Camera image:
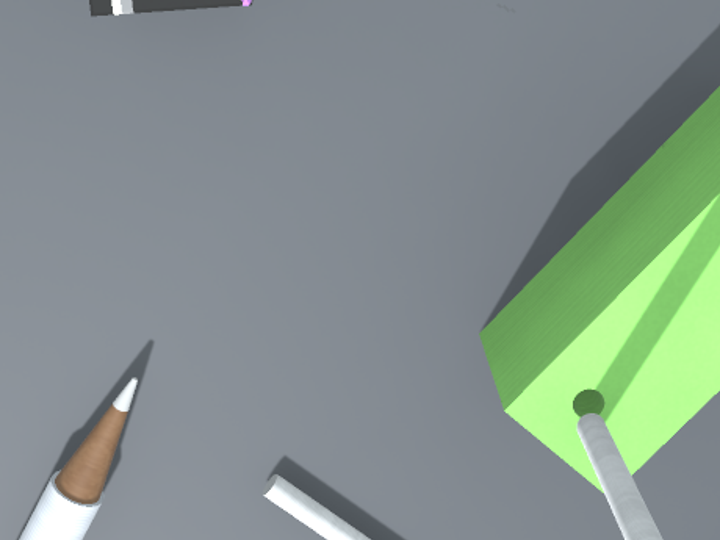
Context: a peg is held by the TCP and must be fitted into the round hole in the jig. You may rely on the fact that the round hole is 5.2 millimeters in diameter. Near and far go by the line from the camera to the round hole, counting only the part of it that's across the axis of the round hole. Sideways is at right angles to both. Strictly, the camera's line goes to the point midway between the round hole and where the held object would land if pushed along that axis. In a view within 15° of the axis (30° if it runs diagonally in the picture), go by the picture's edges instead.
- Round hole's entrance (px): [588, 404]
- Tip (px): [590, 426]
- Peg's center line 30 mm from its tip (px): [638, 528]
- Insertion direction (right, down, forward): [-0.03, -0.26, 0.96]
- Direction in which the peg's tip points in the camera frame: [-0.03, -0.26, 0.96]
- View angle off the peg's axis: 29.5°
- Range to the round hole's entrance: 20.1 cm
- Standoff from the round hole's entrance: 1.2 mm
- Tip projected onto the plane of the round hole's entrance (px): [589, 423]
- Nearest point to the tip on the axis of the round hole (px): [590, 407]
